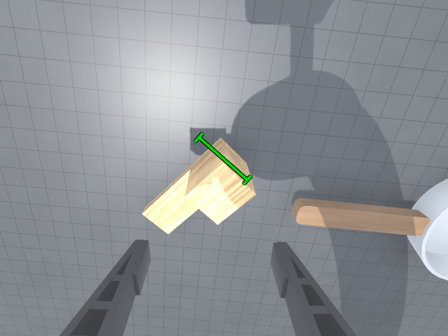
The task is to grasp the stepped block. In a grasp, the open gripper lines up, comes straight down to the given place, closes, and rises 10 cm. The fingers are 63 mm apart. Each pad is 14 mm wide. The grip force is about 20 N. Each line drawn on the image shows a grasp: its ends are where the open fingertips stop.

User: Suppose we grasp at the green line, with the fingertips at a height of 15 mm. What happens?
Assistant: It's held firmly, and lifts cleanly.
